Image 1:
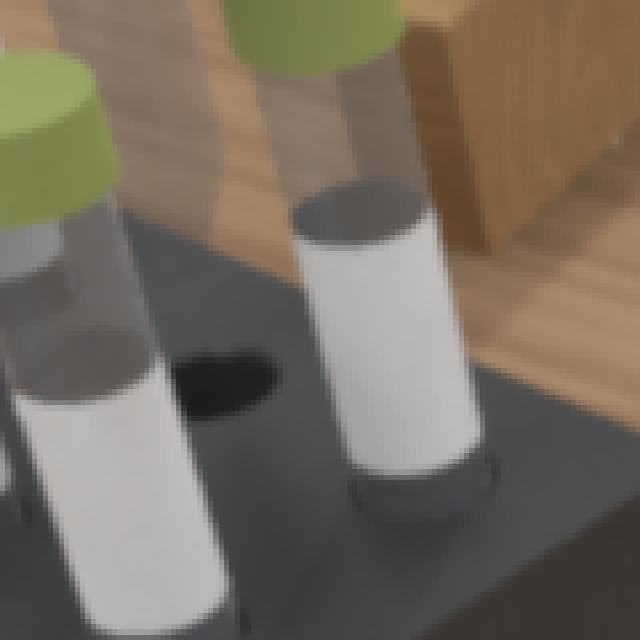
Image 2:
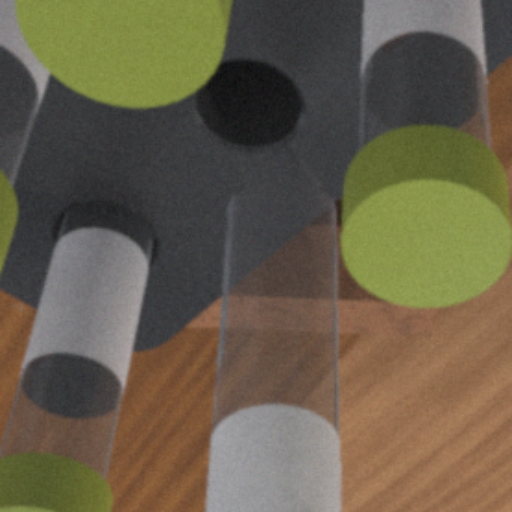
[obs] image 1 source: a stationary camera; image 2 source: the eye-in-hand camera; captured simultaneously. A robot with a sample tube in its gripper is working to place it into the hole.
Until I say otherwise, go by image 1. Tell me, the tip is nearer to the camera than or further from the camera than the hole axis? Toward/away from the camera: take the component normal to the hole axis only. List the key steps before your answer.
Image 1: tip at (190, 267), hole at (209, 382)
Image 2: tip at (284, 155), hole at (248, 107)
Let g be the gap along the axis, d the offset away from image 1's camera, and s the offset to the right in image 1
s ≈ 1.2 mm
In image 1 it looks 10.4 mm out along the axis: 0.88 g + 0.48 d = 10.4
In image 2 it looks 4.8 mm across the axis (right is positive): 0.9 d + 0.43 s = 4.8
Solving: g = 9.2 mm, d = 4.8 mm
So: further
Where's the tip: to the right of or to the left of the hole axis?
right
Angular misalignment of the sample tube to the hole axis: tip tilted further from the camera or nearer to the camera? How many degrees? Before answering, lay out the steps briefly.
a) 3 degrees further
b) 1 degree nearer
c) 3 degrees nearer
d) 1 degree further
Tip at (190, 267)
20 mm back along its center line: (133, 59)
If it were straight, that would be at (132, 63)
The difference has a component of 4.3 px further from the camera
At about 4.89 px/mm, that's 4.3 / 4.89 = 0.9 mm
Its tail end leans asin(0.9 / 20) = 3° that way, so its tip points nearer to the camera
So: c
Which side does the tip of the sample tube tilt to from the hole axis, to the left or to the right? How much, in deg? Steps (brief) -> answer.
Tip at (190, 267)
20 mm back along its center line: (133, 59)
If it were straight, that would be at (132, 63)
The difference has a component of 2.0 px to the right
At about 11.39 px/mm, that's 2.0 / 11.39 = 0.2 mm
Its tail end leans asin(0.2 / 20) = 1° that way, so its tip points to the left
So: left, 1 degree
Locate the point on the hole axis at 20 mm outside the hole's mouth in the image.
(153, 186)
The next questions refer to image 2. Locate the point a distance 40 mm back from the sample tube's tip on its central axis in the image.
(276, 416)
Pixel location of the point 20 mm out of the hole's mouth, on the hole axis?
(233, 215)
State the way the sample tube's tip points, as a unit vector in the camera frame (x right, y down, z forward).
[-0.08, -0.75, 0.66]
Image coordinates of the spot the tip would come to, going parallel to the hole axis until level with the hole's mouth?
(289, 107)
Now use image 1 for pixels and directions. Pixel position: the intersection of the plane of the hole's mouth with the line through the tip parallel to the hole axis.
(215, 356)
